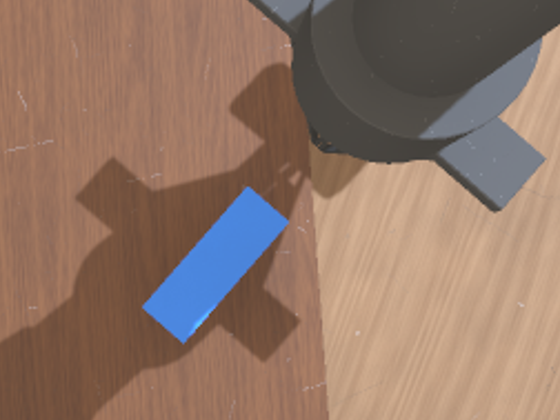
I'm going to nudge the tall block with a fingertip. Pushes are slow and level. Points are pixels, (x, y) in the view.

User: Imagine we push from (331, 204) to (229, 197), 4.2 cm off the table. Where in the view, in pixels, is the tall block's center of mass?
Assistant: (212, 268)

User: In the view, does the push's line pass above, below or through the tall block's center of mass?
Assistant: Above it

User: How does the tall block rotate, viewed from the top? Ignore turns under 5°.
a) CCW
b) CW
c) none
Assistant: a
